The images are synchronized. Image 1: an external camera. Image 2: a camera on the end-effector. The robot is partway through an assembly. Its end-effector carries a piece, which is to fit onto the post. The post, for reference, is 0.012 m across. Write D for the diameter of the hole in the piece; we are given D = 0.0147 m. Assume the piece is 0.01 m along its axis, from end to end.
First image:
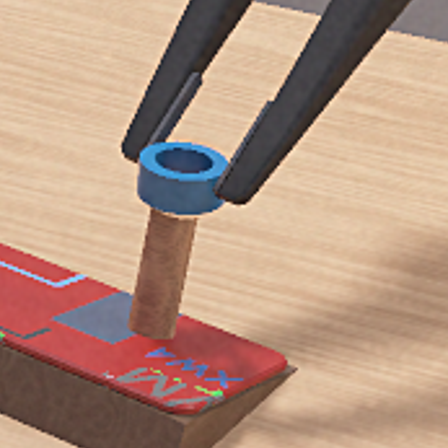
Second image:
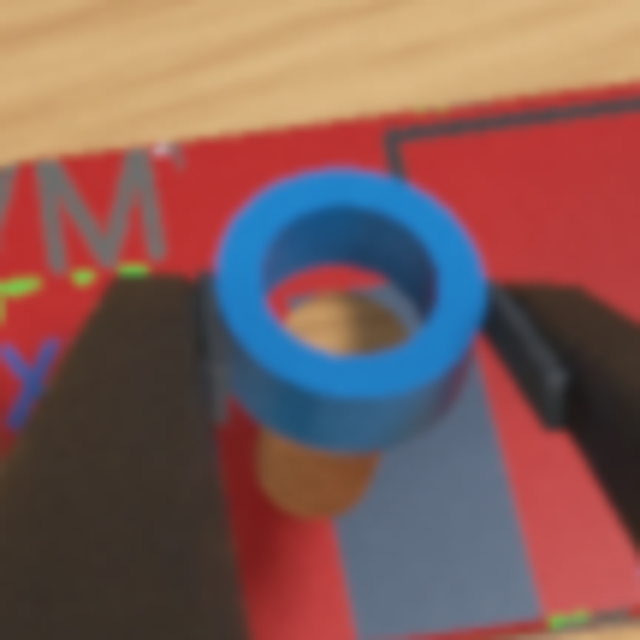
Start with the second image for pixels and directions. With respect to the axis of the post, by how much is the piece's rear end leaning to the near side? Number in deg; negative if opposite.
-10
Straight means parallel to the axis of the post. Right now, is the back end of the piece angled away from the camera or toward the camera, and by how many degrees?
Away from the camera, 10 degrees
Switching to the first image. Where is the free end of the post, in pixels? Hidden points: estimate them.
[174, 210]
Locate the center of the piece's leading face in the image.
[180, 195]
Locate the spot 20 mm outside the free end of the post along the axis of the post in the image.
[190, 134]
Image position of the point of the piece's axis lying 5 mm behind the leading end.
[182, 177]
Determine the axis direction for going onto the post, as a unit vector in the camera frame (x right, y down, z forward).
[-0.18, 0.97, 0.15]
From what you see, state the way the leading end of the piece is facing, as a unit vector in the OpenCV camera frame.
[-0.06, 0.95, 0.29]
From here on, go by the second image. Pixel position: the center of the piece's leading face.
[340, 338]
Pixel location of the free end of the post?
[346, 354]
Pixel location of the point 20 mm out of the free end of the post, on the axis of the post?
[371, 267]
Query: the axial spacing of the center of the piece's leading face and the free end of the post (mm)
4.1 mm
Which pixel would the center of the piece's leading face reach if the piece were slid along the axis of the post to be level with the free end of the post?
[336, 355]
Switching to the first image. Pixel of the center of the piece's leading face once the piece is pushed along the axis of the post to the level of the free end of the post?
[177, 211]
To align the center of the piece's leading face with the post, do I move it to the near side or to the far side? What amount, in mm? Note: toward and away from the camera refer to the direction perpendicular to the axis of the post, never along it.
far side, 0.5 mm
